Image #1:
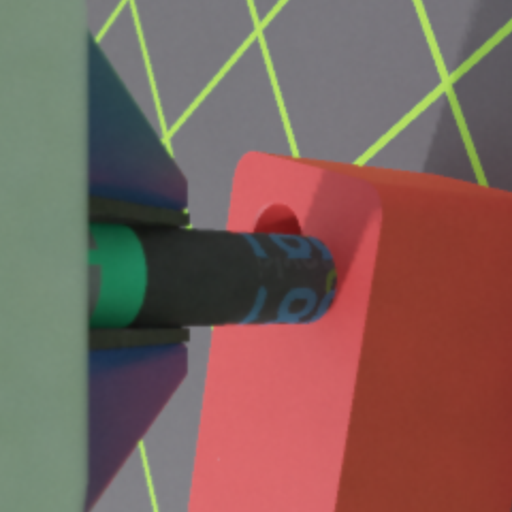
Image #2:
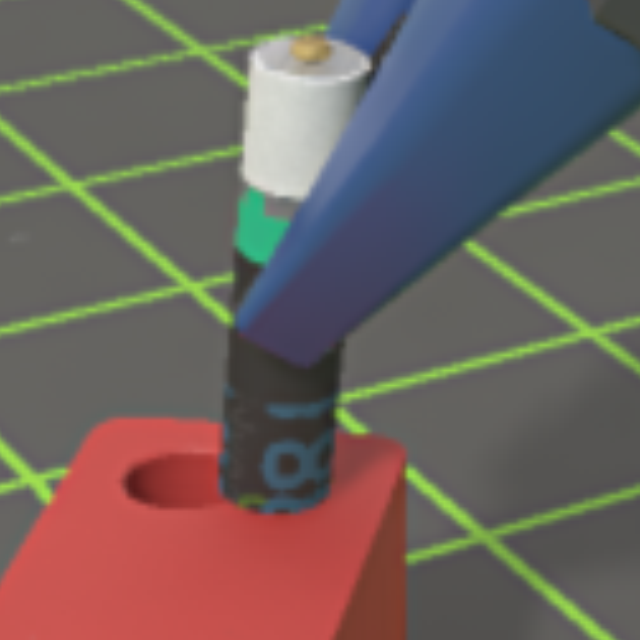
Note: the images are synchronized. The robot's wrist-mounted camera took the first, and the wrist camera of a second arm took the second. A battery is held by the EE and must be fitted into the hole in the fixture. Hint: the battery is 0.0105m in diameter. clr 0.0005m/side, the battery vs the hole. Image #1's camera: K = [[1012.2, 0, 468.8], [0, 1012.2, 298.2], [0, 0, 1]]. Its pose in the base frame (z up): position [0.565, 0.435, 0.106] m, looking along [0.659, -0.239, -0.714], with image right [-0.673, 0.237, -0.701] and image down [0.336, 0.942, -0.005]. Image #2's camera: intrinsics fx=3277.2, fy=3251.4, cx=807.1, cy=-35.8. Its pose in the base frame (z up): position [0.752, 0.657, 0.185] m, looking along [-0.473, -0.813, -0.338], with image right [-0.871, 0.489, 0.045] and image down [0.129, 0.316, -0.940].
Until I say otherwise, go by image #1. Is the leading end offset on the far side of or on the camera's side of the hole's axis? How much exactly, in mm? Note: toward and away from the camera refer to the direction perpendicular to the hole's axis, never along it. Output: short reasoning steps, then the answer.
Image #1: leading end at (309, 279), hole at (274, 248)
Image #2: leading end at (273, 489), hole at (186, 477)
Let g be the gap along the axis, d the offset away from image #1's camera, and s the offset downward in image #1
s ≈ 3.6 mm
In image #1 it looks -4.3 mm out along the axis: 0.82 g + 0.57 d - 0.01 s = -4.3
In image #2 it looks 8.0 mm across the axis (right is positive): -1.0 d - 0.06 s = 8.0
Solving: g = 0.5 mm, d = -8.2 mm
So: camera's side, 8.2 mm

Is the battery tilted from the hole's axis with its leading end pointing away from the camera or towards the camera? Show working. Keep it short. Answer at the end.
Leading end at (309, 279)
20 mm back along its center line: (163, 277)
If it were straight, that would be at (154, 276)
The difference has a component of 8.0 px towards the camera
At about 4.76 px/mm, that's 8.0 / 4.76 = 1.7 mm
Its tail end leans asin(1.7 / 20) = 5° that way, so its leading end points away from the camera
So: away
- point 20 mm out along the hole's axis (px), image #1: (123, 241)
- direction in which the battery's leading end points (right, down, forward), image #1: [0.64, 0.00, 0.77]
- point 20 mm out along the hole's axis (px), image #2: (182, 286)
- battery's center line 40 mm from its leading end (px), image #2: (307, 97)
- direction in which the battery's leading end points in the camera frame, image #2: [-0.13, 0.94, 0.33]
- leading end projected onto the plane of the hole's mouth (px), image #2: (274, 495)
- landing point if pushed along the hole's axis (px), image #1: (312, 279)

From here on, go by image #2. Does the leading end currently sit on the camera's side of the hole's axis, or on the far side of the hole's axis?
camera's side

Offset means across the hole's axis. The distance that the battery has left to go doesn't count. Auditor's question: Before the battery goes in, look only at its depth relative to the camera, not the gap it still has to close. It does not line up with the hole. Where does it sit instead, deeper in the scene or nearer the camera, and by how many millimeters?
Nearer the camera, 4.0 mm
